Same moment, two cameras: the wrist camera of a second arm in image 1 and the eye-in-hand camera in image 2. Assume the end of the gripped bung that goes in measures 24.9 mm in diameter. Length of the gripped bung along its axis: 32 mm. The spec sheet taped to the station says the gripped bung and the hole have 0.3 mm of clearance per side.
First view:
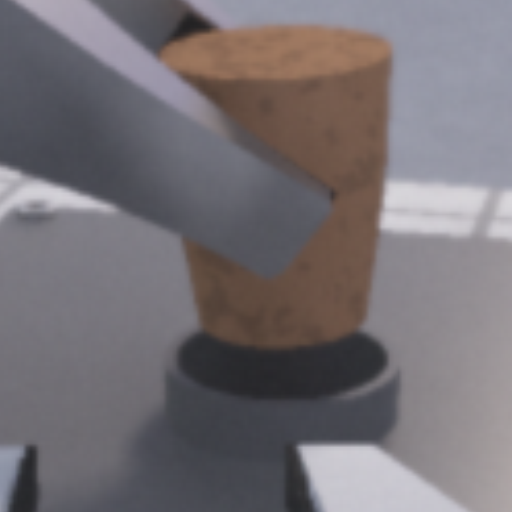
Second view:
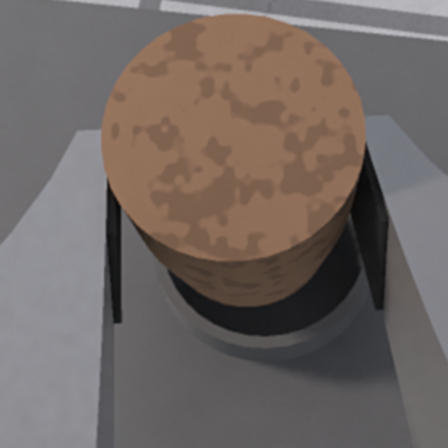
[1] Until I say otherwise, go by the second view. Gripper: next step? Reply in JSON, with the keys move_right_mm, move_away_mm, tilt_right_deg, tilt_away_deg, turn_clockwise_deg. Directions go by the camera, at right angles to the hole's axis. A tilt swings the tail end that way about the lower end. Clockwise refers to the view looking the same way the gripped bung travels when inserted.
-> {"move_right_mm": 1.9, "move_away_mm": -0.2, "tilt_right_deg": 0, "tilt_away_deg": 2, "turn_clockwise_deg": 0}
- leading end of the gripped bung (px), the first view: (282, 314)
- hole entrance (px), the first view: (281, 356)
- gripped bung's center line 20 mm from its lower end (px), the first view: (277, 152)
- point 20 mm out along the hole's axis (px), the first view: (283, 195)
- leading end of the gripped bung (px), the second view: (246, 226)
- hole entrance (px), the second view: (263, 237)
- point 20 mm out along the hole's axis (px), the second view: (257, 180)
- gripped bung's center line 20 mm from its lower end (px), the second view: (238, 172)
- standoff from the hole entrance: 5 mm
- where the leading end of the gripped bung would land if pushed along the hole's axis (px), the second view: (248, 237)
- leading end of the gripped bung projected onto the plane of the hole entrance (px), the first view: (282, 350)
